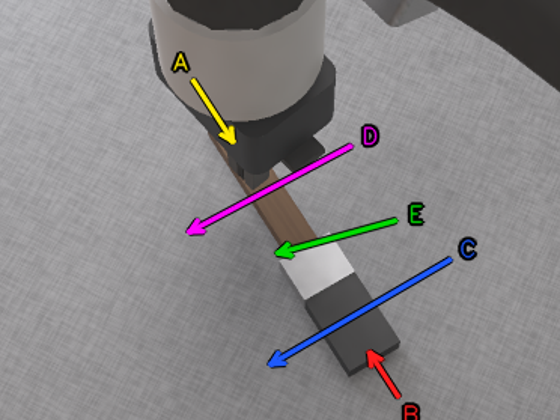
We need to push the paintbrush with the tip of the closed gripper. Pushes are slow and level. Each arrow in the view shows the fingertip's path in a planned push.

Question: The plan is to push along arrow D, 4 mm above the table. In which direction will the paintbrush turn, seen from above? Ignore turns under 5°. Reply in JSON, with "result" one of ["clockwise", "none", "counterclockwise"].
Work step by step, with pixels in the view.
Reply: The push goes from [350, 146] to [189, 231].
In the view, it goes mostly left.
The center of mass is at [302, 247].
The push's line passes above the center of mass.
Pushing left, above the center of mass, turns it counterclockwise.
Answer: {"result": "counterclockwise"}
